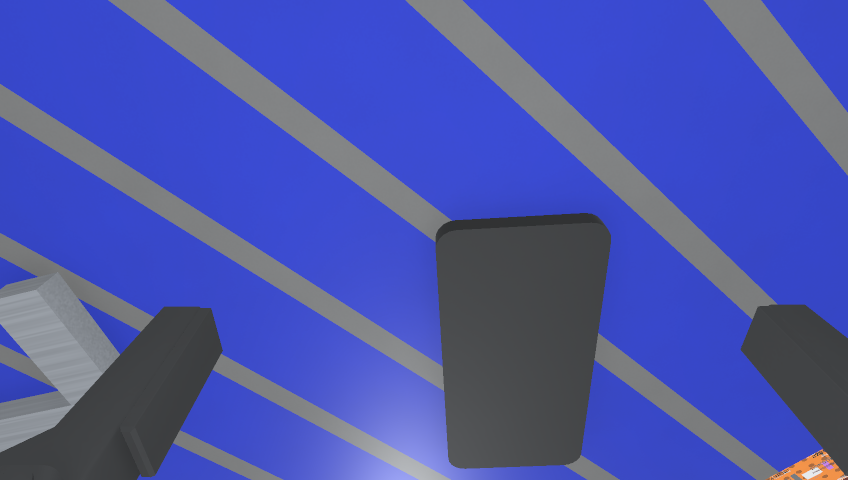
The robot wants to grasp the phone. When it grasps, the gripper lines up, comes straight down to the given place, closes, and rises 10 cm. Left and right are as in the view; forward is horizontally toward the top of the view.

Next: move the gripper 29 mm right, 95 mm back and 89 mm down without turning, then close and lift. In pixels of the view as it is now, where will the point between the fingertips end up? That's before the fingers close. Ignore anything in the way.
(514, 367)

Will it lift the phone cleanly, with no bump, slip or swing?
Yes

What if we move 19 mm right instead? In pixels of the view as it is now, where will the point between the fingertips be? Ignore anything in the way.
(585, 328)

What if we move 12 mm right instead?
(549, 328)
